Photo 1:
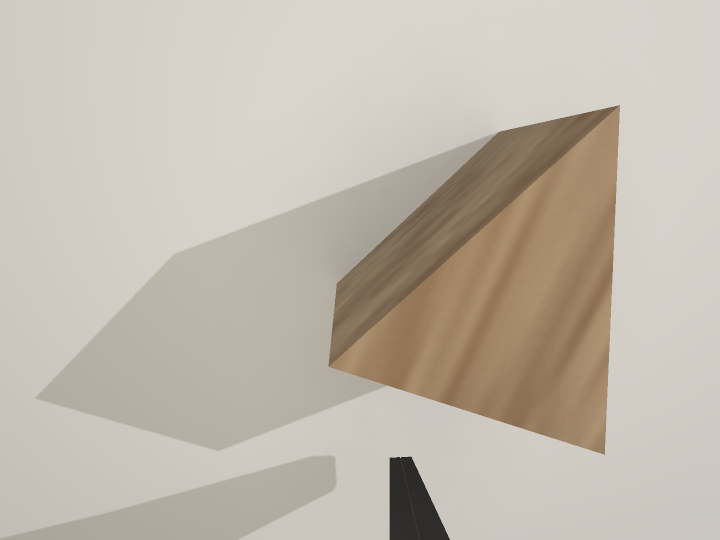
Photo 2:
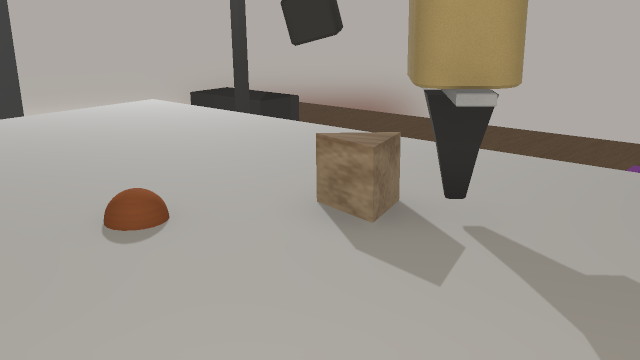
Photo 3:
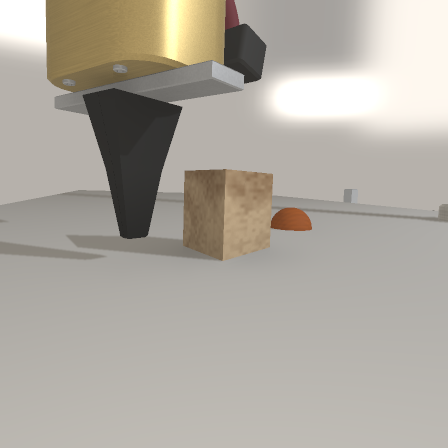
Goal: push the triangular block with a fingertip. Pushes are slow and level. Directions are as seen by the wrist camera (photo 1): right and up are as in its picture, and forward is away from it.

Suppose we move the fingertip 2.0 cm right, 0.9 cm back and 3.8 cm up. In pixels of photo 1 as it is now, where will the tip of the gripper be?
(493, 325)

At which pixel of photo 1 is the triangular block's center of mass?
(471, 280)

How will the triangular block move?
It slides, and turns counterclockwise by about 30° (seen from above).
